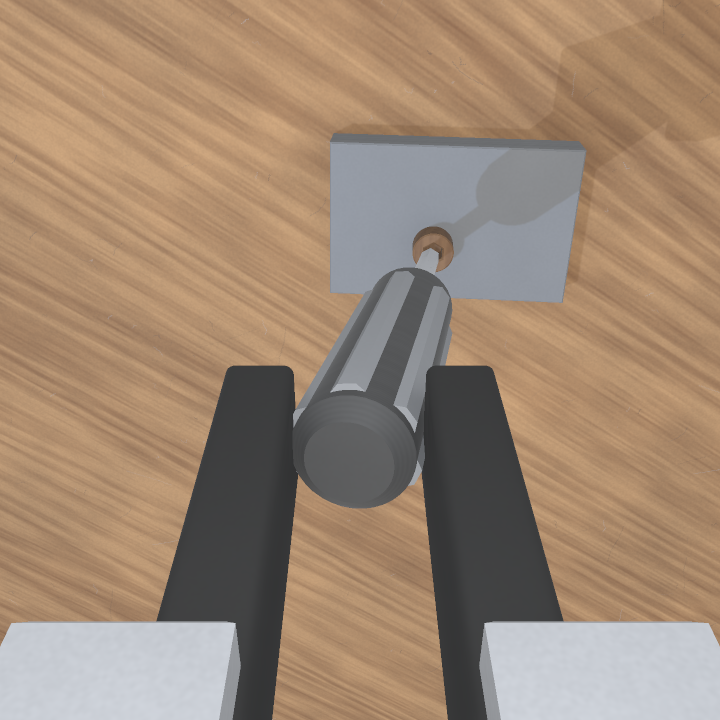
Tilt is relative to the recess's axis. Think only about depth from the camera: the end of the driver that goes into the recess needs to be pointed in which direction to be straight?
Toward the camera
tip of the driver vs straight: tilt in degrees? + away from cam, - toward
+6°
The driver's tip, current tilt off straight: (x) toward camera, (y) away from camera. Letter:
y
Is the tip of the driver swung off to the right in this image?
Yes.
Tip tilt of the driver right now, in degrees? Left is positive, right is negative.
-6°
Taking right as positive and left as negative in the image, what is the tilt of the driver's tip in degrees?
6°
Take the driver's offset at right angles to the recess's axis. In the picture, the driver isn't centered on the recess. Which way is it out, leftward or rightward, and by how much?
Leftward, 0.9 mm
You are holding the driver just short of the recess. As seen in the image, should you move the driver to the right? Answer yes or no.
Yes
